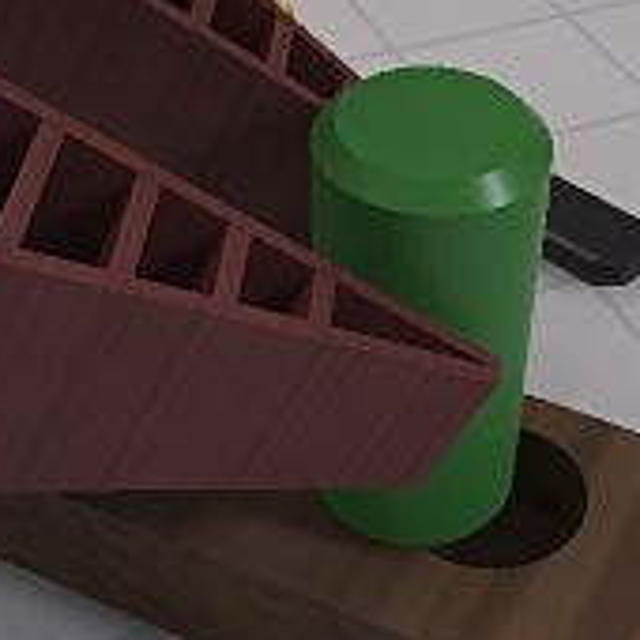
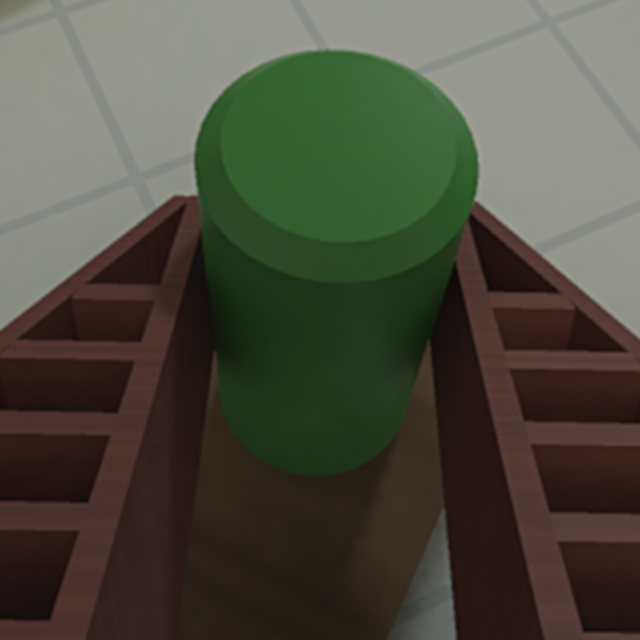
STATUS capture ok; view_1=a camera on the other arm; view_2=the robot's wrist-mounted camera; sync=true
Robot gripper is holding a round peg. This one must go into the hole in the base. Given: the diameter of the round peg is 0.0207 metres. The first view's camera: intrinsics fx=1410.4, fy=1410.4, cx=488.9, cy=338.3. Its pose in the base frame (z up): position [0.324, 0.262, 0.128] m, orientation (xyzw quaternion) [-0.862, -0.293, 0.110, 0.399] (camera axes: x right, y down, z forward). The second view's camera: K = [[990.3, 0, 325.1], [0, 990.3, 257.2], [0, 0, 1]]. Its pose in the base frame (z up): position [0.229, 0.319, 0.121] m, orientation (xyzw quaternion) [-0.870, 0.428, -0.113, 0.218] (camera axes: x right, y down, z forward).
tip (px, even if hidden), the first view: (414, 480)
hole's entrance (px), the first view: (489, 492)
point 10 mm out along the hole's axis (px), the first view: (493, 425)
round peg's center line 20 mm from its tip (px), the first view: (421, 344)
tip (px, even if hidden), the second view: (313, 390)
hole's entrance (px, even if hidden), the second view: (321, 327)
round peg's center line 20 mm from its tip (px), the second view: (322, 308)
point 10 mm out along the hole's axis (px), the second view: (322, 288)
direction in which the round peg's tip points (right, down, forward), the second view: [-0.05, 0.50, 0.86]
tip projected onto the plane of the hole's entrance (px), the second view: (313, 393)
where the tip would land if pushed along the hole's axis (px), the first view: (414, 485)
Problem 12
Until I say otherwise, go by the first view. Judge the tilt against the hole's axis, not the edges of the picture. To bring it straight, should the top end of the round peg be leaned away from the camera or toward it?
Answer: Lean it 2 degrees away from the camera.
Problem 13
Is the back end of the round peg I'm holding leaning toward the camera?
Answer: Yes.
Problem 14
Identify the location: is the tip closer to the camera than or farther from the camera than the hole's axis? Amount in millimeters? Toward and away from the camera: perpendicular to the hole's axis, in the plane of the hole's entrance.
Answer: 0.7 mm farther
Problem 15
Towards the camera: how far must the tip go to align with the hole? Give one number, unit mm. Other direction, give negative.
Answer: 0.7
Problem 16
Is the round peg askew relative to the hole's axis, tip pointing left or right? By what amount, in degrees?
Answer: 2 deg left
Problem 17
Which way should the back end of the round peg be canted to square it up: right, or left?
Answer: It should be canted left.
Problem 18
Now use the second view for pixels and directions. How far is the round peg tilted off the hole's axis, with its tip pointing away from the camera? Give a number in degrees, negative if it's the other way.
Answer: -2
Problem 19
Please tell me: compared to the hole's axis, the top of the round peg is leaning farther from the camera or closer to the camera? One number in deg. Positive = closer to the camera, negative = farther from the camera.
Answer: -2
